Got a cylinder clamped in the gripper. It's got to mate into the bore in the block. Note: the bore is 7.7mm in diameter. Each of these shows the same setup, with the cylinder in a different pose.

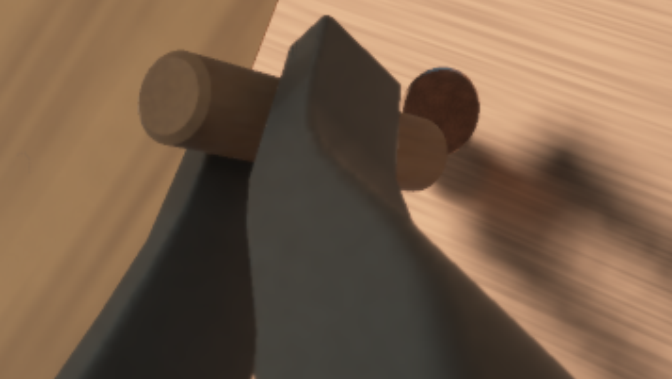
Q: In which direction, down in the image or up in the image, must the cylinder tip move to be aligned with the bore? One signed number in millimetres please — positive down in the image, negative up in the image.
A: -4.1

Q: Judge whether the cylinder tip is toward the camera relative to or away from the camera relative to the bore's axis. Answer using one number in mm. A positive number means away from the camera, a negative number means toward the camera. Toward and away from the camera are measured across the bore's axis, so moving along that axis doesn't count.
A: -1.6

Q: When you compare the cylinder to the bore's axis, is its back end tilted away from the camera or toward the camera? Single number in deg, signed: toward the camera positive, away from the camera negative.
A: -1

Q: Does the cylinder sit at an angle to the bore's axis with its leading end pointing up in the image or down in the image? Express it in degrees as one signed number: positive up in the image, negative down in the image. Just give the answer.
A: 3

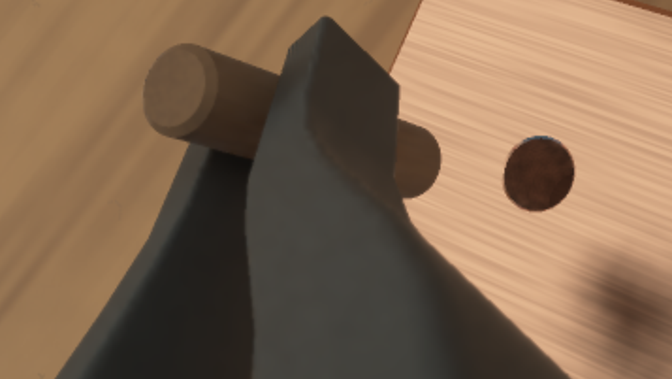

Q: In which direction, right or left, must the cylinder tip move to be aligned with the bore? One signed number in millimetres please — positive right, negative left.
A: 1.7

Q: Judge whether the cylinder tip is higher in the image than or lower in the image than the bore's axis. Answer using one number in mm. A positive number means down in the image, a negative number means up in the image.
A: 5.8

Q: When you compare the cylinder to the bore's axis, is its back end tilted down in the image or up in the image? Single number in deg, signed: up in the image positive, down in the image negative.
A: -5

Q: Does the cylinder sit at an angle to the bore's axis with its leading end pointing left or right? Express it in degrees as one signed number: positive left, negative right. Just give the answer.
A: -4

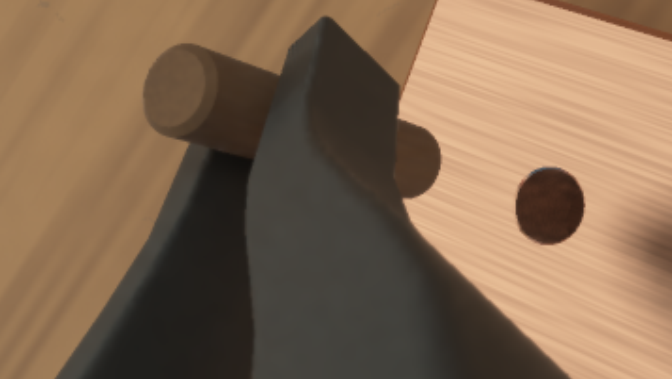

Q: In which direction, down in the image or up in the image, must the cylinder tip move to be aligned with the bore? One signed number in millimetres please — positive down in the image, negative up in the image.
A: 0.0

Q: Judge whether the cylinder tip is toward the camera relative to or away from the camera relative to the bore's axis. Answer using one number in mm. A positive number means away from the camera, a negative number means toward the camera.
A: 0.0

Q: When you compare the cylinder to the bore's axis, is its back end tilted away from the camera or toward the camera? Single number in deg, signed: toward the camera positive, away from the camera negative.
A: 0

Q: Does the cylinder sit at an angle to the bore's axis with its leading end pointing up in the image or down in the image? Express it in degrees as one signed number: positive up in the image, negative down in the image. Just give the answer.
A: 0
